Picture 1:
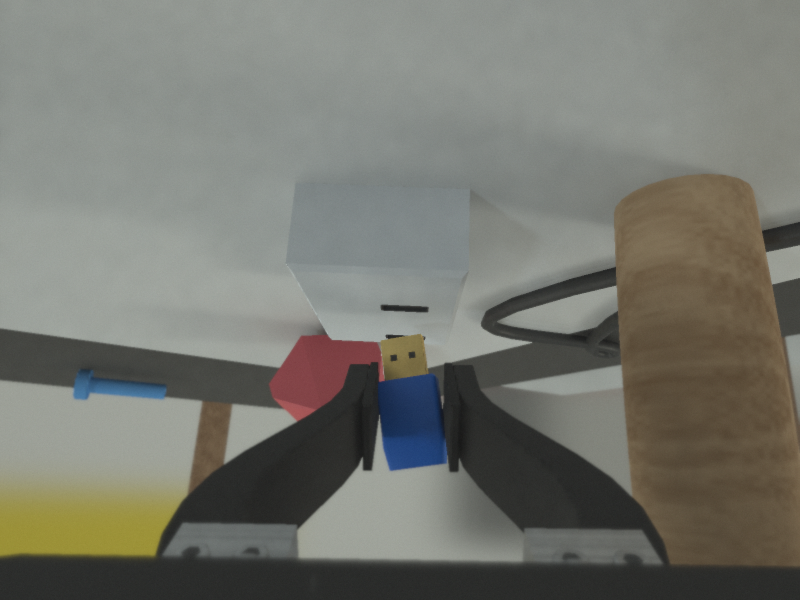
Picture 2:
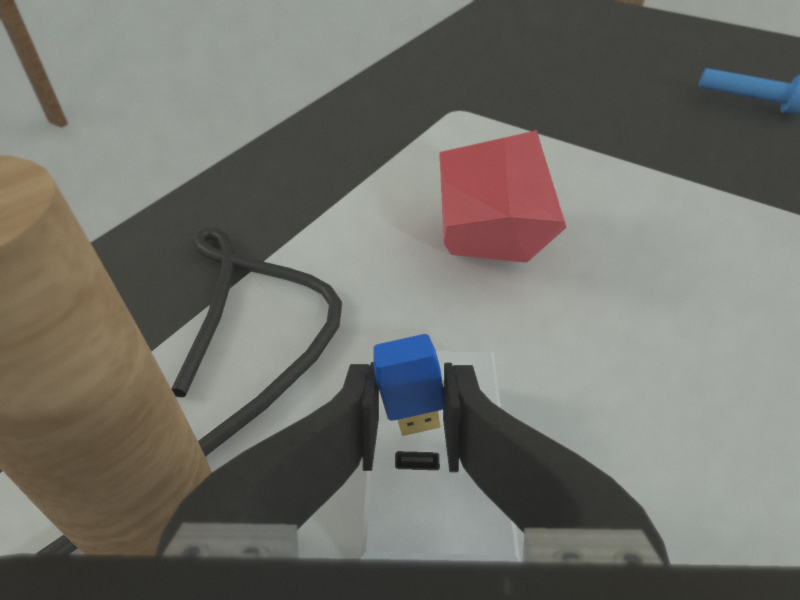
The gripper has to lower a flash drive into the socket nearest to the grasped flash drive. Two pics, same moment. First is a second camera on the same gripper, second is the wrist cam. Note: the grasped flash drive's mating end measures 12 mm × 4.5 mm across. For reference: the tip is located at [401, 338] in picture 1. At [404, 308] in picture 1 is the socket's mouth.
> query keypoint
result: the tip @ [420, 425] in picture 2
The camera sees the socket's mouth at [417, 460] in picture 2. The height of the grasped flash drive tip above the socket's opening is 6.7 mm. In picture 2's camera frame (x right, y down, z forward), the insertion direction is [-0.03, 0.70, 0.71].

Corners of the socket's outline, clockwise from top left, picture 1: [382, 305], [426, 307], [426, 312], [382, 310]
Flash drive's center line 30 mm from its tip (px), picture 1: [415, 445]
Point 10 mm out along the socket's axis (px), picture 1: [402, 343]
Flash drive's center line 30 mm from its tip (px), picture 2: [406, 364]
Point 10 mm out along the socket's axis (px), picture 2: [419, 443]
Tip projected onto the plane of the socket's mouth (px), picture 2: [419, 437]
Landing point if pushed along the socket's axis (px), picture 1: [403, 316]

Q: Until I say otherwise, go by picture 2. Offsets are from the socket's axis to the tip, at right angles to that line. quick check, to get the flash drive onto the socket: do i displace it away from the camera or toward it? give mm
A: toward the camera, 8 mm

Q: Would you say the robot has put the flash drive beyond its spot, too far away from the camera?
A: Yes

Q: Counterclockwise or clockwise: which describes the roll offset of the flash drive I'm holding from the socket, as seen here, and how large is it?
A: Counterclockwise, 10°.

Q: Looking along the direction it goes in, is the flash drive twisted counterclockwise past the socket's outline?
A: Yes.

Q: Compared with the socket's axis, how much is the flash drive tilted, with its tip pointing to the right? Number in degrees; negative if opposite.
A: 10

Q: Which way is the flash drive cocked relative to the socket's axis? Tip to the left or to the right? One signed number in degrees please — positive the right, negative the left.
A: 10

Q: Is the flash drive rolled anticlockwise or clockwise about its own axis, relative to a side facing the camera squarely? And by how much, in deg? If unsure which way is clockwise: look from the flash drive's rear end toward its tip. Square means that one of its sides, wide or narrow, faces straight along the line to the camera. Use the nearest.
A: Clockwise, 1°

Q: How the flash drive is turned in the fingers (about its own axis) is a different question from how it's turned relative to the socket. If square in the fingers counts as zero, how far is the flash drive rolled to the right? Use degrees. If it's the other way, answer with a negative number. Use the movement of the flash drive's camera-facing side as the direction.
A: 10
